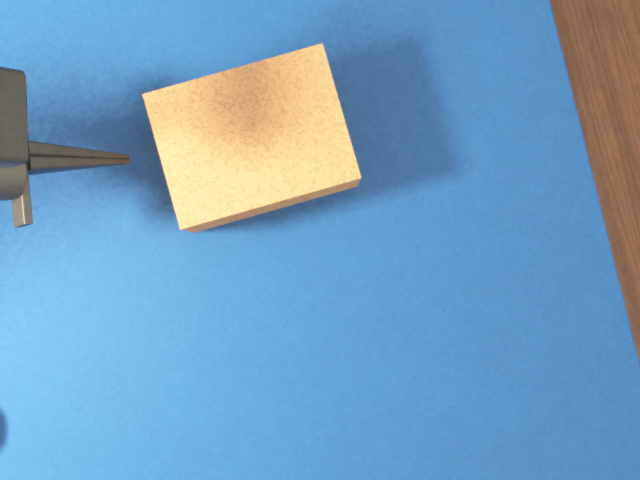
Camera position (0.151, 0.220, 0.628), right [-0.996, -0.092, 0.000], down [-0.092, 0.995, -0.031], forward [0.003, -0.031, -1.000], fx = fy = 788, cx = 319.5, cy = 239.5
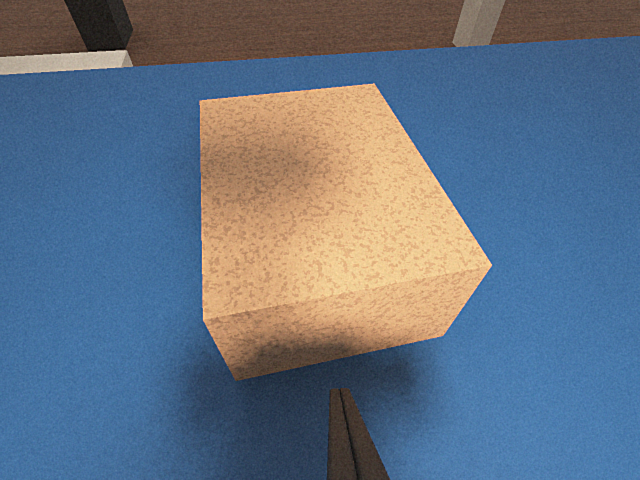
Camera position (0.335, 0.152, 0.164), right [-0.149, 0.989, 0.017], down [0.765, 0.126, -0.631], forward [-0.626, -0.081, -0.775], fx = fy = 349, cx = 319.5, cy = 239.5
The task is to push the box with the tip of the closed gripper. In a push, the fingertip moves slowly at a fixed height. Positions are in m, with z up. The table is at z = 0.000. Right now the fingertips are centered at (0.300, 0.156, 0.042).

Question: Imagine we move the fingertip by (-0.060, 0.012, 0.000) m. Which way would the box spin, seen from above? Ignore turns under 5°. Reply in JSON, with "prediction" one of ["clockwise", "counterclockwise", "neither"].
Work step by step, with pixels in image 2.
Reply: The push goes from (339, 393) to (382, 254).
In image 2, it goes mostly up.
The center of mass is at (314, 211). Projected to the push's height, it's at (314, 196).
The push's line passes right of the center of mass.
Pushing up, right of the center of mass, turns it counterclockwise.
Answer: {"prediction": "counterclockwise"}

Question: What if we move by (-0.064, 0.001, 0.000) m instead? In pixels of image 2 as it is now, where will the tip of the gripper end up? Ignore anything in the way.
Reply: (358, 244)

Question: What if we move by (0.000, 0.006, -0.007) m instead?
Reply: (355, 401)

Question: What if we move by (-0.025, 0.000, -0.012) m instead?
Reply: (344, 337)

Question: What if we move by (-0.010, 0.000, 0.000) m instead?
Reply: (342, 362)

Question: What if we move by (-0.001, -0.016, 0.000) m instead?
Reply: (292, 383)

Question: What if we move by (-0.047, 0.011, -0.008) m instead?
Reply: (376, 291)

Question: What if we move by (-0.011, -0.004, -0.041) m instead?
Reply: (328, 393)
